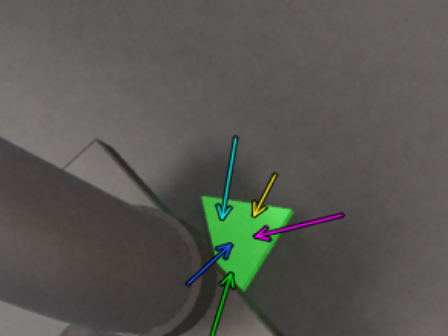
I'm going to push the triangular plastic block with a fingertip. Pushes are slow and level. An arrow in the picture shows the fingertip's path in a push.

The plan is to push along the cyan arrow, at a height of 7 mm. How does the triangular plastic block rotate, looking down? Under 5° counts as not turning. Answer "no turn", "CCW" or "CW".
CCW

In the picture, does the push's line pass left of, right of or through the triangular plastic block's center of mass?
Left of it
